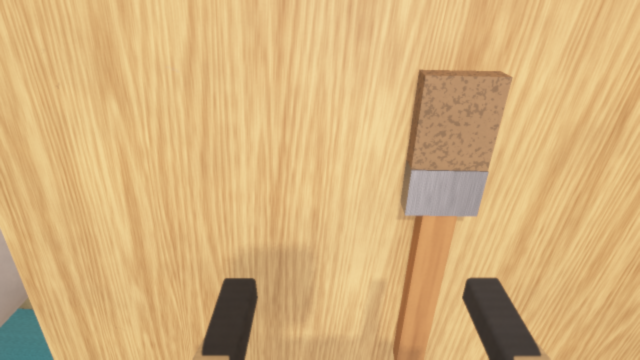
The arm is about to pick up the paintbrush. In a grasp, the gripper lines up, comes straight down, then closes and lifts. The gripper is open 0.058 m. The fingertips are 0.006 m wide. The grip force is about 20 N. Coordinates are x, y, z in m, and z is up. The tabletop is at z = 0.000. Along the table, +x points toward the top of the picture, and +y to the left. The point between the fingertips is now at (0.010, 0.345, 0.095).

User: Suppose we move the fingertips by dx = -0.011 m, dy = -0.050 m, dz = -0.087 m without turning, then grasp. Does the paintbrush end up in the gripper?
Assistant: Yes

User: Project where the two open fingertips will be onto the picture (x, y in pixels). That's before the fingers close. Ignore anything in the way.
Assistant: (385, 177) and (500, 177)

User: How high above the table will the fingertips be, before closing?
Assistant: 0.008 m
